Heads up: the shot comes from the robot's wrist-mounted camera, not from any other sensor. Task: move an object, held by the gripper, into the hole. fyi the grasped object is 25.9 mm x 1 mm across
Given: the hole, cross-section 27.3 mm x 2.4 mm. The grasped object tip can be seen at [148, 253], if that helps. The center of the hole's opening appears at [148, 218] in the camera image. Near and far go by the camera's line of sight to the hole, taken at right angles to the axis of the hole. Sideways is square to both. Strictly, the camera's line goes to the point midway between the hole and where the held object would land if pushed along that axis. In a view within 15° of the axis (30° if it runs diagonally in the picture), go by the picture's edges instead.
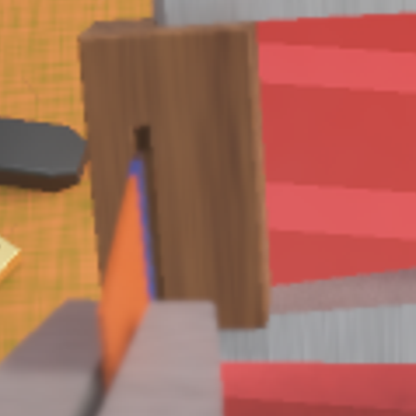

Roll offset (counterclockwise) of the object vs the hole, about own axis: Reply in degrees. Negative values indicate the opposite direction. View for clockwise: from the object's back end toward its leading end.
0.6

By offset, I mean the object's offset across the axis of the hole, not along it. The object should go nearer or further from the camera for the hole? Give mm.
Further, 5.7 mm.

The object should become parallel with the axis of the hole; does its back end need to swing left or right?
Left

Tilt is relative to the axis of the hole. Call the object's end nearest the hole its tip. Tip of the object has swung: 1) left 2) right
1

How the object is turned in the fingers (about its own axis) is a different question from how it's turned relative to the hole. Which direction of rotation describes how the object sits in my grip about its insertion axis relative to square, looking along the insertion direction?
Counterclockwise

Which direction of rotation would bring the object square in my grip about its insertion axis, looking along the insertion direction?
Clockwise

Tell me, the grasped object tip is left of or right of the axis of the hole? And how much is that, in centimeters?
Right, 0.19 cm

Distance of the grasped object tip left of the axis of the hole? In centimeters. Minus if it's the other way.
-0.19
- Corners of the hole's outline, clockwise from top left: [132, 127], [149, 126], [163, 305], [148, 306]
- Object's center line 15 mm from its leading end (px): [141, 299]
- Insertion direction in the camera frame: [0.00, -0.36, 0.93]
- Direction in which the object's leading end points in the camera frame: [-0.07, -0.39, 0.92]
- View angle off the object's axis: 20.0°
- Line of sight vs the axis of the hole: 18.2°
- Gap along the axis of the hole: 3.01 cm
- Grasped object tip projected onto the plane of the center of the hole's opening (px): [174, 188]
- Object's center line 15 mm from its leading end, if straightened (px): [131, 295]
